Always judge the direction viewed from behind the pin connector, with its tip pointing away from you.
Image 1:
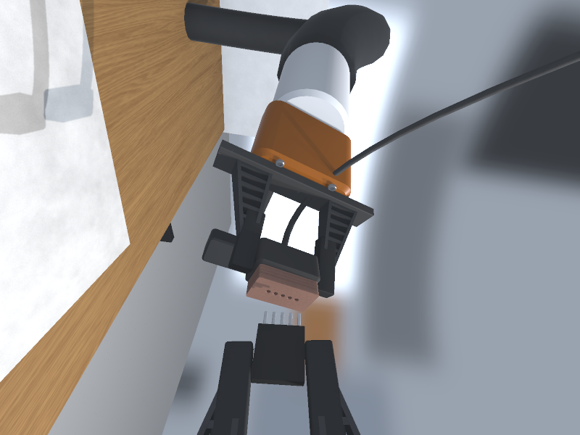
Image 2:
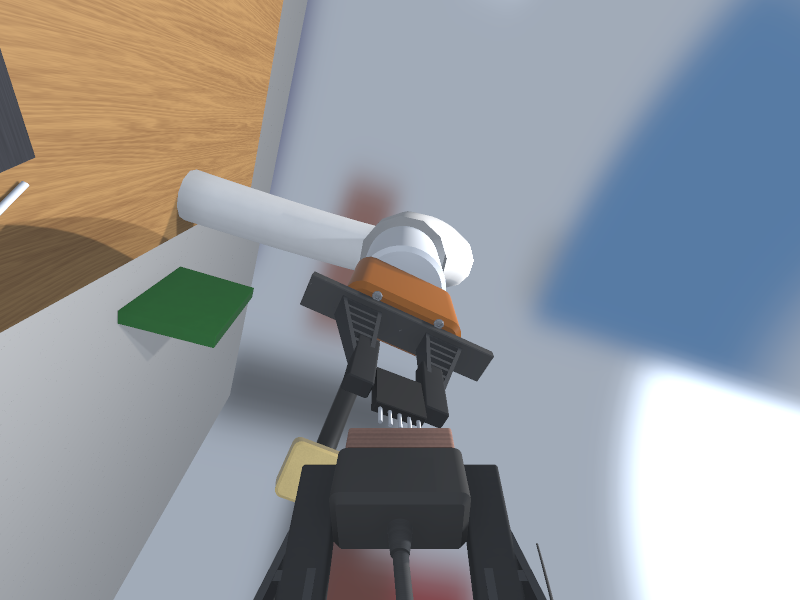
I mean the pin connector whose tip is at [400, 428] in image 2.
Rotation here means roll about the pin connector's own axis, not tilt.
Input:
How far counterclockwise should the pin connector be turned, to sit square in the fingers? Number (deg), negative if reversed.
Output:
0
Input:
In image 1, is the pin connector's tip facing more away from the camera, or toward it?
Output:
Away
